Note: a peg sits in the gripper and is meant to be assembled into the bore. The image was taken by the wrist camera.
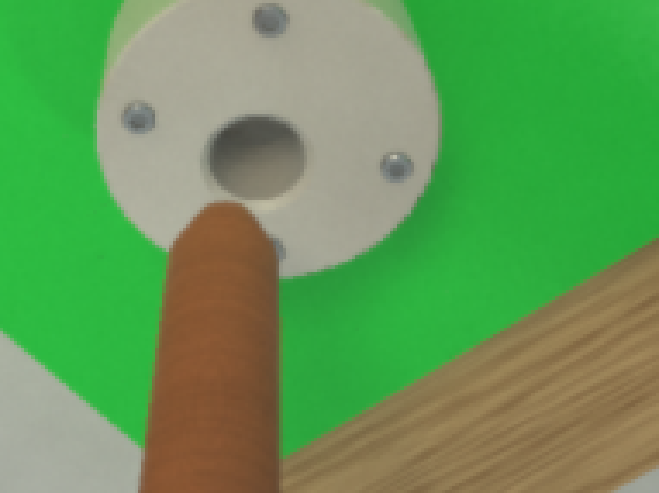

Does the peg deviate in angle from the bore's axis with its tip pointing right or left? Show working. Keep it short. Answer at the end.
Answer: Tip at [225, 229]
50 mm back along its center line: [213, 437]
If it were straight, that would be at [230, 441]
The difference has a component of 17.0 px left
At about 7.76 px/mm, that's 17.0 / 7.76 = 2.2 mm
Its tail end leans asin(2.2 / 50) = 3° that way, so its tip points right
So: Right

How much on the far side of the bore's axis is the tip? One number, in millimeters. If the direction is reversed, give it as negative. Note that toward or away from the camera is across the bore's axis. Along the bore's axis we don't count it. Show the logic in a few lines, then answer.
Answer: Tip at [225, 229], bore at [258, 163]
Gap along the axis ≈ 33.2 mm
Pushed straight in, it lands at [223, 132]
Its miss has a component of 33.6 px closer to the camera
Scale that way ≈ 4.64 px/mm
Offset = 33.6 / 4.64 = 7.2 mm
So: -7.2

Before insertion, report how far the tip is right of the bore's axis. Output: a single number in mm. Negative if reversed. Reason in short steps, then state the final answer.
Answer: Tip at [225, 229], bore at [258, 163]
Gap along the axis ≈ 33.2 mm
Pushed straight in, it lands at [223, 132]
Its miss has a component of 33.4 px left
Scale that way ≈ 5.36 px/mm
Offset = 33.4 / 5.36 = 6.2 mm
So: -6.2

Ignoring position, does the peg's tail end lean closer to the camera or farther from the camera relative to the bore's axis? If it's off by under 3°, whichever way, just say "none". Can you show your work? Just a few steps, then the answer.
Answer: Tip at [225, 229]
50 mm back along its center line: [213, 437]
If it were straight, that would be at [230, 441]
The difference has a component of 4.6 px closer to the camera
At about 5.65 px/mm, that's 4.6 / 5.65 = 0.8 mm
Its tail end leans asin(0.8 / 50) = 1° that way, so its tip points farther from the camera
So: none

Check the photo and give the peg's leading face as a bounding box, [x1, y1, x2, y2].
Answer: [192, 200, 258, 256]

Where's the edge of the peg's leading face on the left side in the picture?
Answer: [192, 230]

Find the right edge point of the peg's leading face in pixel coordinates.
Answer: [258, 228]

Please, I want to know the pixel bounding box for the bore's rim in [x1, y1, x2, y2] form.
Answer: [209, 121, 306, 205]

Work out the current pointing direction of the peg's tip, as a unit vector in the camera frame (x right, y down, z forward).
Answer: [0.04, -0.66, 0.75]
